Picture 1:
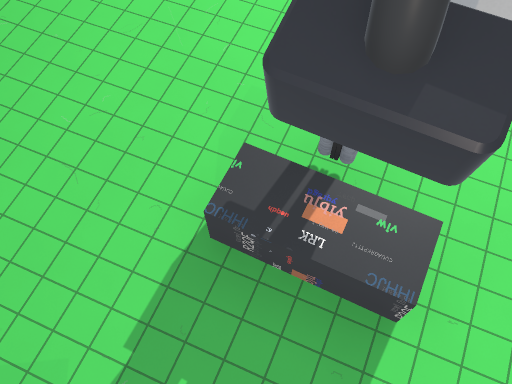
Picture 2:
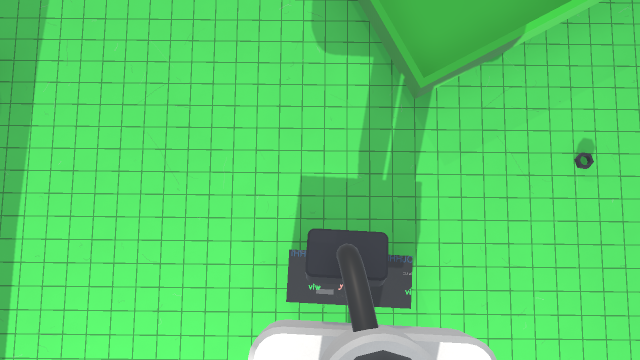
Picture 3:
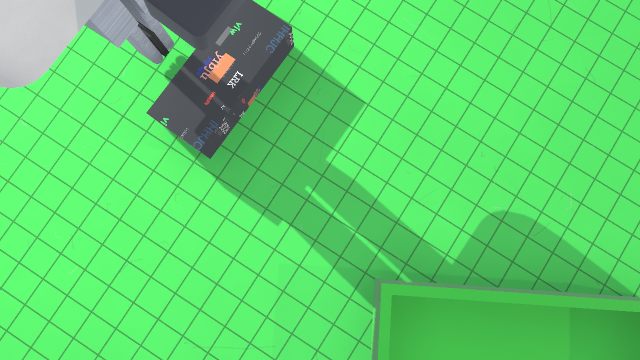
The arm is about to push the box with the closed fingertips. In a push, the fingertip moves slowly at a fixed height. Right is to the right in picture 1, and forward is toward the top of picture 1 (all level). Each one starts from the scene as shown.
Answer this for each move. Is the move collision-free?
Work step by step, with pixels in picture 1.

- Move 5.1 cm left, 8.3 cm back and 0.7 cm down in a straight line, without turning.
Path of the gripper's tip: [340, 145] to [244, 299]
Height above the table: 1.1 cm to 0.5 cm
After 2.4 cm, a finger hits the box at [315, 171].
Answer: No

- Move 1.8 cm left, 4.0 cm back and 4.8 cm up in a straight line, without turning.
Path of the gripper's tip: [340, 145] to [322, 162]
Height above the table: 1.1 cm to 6.0 cm
Nothing is in the way.
Answer: Yes

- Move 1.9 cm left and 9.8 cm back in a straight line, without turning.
Path of the gripper's tip: [340, 145] to [315, 329]
Height above the table: 1.1 cm to 1.1 cm
After 2.4 cm, a finger hits the box at [332, 178].
Answer: No
